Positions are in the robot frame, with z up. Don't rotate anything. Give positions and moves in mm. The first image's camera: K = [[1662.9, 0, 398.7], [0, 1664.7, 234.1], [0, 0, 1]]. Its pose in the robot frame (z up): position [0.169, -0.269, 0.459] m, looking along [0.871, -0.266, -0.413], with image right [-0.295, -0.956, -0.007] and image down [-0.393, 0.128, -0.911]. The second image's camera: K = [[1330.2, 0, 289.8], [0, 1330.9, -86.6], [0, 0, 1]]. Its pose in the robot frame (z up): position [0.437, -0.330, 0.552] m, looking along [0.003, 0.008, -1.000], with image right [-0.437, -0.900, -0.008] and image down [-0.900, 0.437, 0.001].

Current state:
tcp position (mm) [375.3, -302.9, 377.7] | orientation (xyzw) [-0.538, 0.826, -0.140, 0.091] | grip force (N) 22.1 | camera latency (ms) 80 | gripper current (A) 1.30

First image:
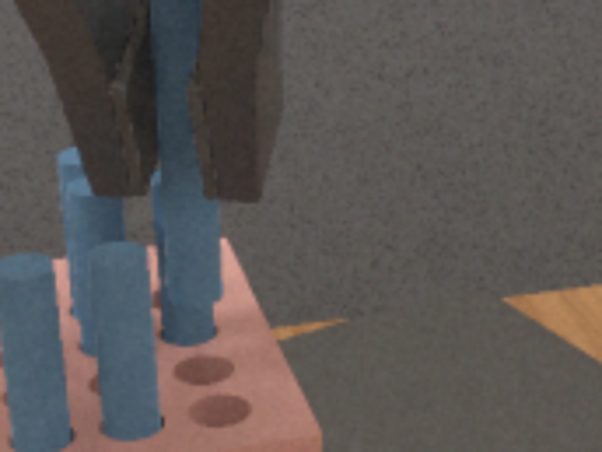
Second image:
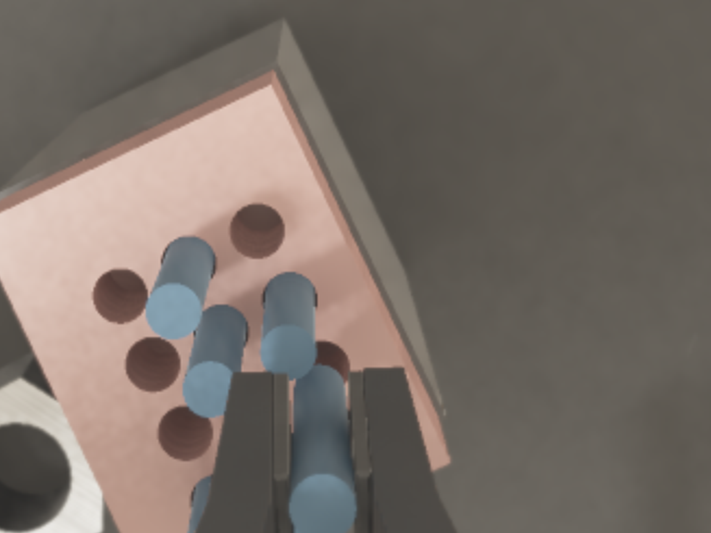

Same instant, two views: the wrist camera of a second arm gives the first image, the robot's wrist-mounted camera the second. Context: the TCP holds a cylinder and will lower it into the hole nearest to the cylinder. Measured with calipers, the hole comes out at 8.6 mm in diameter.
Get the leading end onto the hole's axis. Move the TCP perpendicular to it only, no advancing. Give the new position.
[374.6, -303.2, 377.7]
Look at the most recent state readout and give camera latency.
80 ms
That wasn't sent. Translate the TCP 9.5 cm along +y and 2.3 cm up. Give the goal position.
[375.3, -207.9, 400.7]
